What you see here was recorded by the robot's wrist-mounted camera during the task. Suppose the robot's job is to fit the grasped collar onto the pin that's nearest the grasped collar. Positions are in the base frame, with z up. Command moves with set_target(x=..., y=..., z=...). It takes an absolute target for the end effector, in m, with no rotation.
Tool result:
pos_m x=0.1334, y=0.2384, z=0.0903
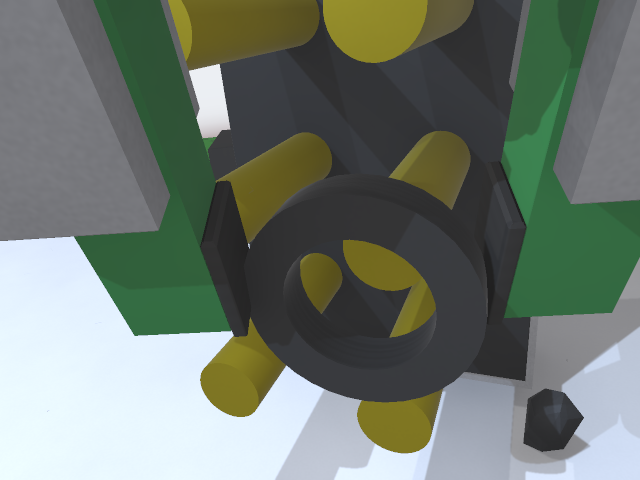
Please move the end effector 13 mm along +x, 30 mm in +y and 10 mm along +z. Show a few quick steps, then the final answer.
Now at x=0.1334, y=0.2384, z=0.0903
Move by x=0.0130, y=0.0300, z=0.0100
x: 0.1334 + 0.0130 = 0.1464
y: 0.2384 + 0.0300 = 0.2684
z: 0.0903 + 0.0100 = 0.1003
So: set_target(x=0.1464, y=0.2684, z=0.1003)
